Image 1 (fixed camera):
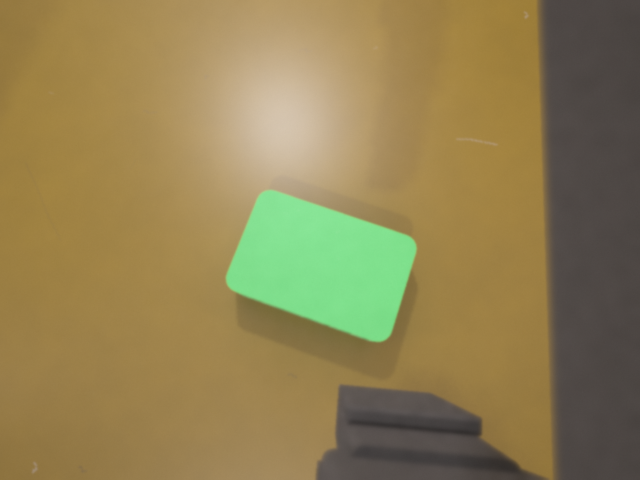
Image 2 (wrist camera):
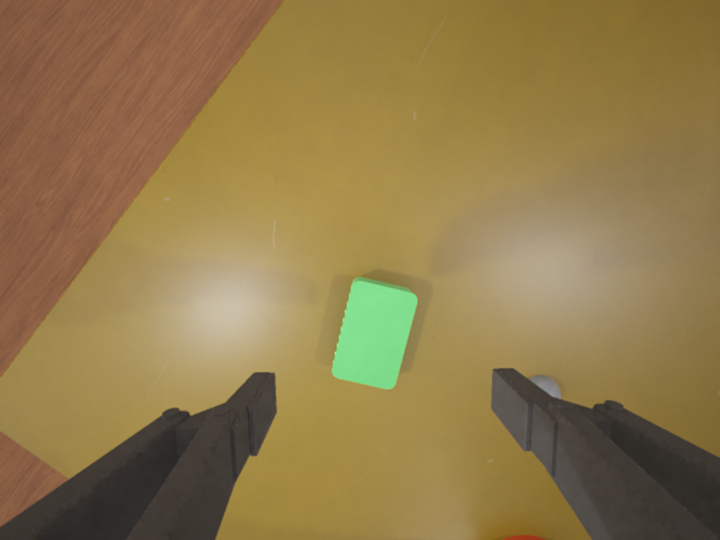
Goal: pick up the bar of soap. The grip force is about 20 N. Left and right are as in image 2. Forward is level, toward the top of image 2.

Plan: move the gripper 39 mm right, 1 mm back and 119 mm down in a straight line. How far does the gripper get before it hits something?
About 121 mm
